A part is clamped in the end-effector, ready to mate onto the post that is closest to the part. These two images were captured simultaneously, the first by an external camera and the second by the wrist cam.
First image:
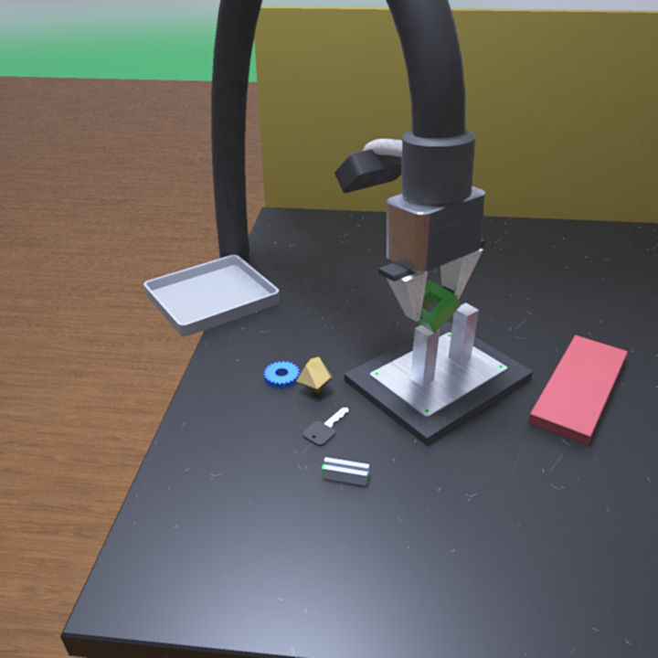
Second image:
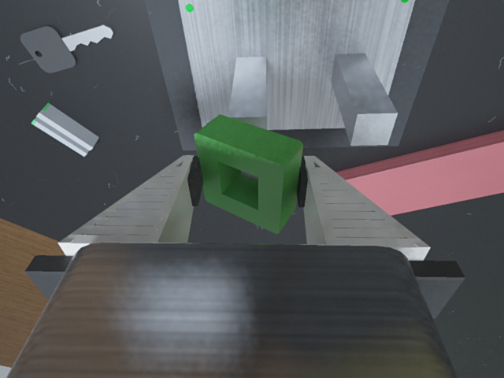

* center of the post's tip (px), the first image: (427, 329)
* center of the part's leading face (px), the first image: (434, 310)
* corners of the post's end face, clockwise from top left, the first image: (415, 328), (427, 322), (440, 329), (427, 336)
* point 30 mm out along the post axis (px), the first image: (430, 302)
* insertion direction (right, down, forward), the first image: [0.00, 0.82, 0.57]
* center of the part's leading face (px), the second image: (258, 164)
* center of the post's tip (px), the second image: (248, 133)
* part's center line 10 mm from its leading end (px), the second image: (245, 178)
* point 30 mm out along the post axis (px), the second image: (245, 178)
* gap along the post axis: 20.0 mm
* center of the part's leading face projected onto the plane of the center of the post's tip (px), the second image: (258, 135)
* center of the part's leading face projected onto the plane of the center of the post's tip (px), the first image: (432, 328)

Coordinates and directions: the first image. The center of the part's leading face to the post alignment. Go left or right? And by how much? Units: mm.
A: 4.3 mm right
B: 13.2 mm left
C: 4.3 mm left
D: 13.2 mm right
C

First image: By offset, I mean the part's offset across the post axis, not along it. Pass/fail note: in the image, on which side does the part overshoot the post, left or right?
Right

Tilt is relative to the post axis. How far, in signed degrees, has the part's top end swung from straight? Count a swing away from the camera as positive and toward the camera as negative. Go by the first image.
-23°

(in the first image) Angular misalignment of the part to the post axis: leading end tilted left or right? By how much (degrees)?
20° right

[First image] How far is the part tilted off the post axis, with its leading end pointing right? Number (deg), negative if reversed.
20

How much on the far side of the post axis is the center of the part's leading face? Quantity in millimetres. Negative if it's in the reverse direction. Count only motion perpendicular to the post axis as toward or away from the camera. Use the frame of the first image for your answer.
2.4

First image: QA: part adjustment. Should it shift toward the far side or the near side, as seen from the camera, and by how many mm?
Near side, 2.4 mm

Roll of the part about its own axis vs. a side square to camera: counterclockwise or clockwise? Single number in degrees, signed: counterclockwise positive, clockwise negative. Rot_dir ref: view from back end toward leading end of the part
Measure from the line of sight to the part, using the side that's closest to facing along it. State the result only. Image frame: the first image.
26

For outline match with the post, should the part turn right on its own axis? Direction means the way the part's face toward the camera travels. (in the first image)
yes

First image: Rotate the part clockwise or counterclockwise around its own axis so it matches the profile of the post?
counterclockwise
